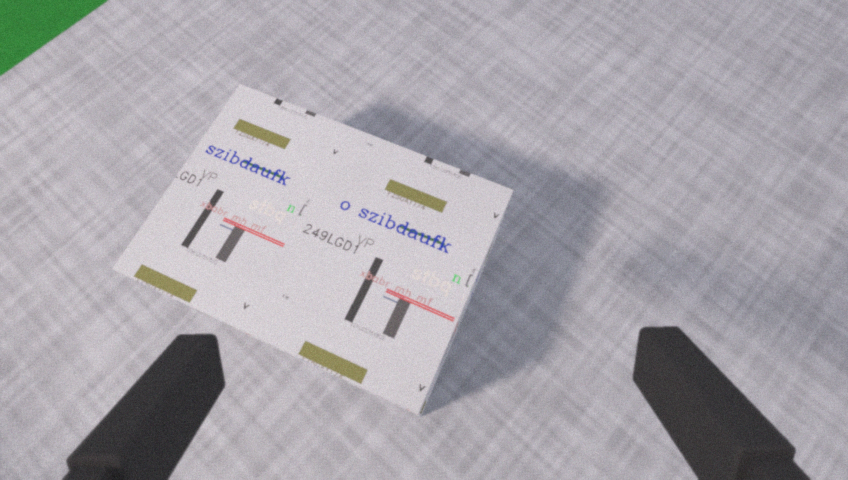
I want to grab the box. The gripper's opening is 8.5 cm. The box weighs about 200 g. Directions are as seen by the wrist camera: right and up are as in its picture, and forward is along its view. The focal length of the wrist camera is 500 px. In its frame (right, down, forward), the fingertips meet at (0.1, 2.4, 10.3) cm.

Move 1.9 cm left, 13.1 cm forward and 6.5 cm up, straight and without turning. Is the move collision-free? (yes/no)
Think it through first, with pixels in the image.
Path of the gripper's tip: (428, 357) to (384, 152)
Height above the table: 14.6 cm to 4.7 cm
After 11.9 cm, a finger hits the box at (272, 188).
Answer: no

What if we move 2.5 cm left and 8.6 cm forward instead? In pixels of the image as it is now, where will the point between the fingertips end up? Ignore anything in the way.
(359, 304)

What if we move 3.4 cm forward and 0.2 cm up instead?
(427, 320)
